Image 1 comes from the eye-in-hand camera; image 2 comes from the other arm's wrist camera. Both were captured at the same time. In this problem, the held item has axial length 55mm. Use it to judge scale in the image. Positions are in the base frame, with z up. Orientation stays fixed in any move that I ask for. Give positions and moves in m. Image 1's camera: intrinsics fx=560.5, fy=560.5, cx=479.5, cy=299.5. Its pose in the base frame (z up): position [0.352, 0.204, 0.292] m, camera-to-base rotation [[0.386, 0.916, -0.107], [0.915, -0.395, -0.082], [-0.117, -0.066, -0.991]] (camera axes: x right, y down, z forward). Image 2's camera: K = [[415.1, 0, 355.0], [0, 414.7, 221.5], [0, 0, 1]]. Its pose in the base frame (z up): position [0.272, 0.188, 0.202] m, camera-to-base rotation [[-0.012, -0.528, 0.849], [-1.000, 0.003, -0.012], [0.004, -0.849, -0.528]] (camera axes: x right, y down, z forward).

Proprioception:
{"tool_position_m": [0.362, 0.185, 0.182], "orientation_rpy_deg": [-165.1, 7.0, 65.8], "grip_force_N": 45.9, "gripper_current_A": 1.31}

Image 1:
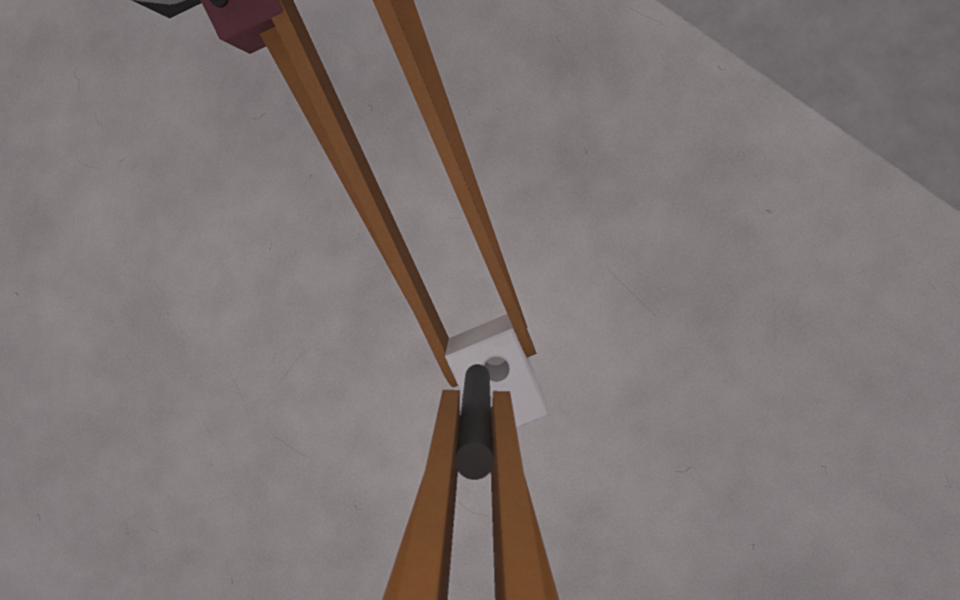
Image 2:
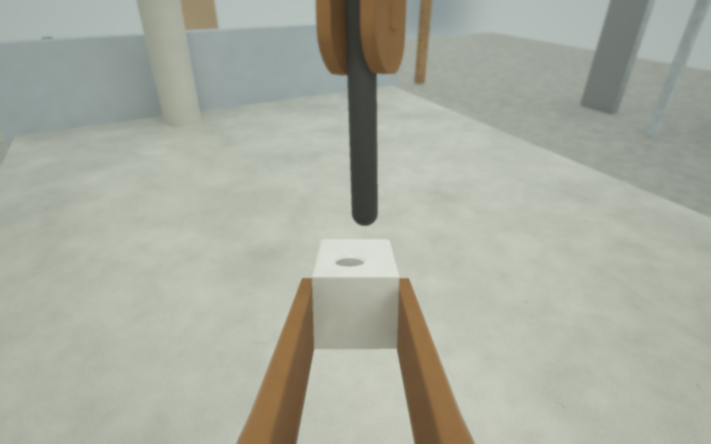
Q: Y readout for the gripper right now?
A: 0.185 m
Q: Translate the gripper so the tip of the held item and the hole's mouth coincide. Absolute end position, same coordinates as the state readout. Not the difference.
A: [0.363, 0.189, 0.171]
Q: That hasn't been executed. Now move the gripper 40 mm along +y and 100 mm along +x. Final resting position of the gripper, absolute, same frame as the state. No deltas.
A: [0.462, 0.225, 0.182]
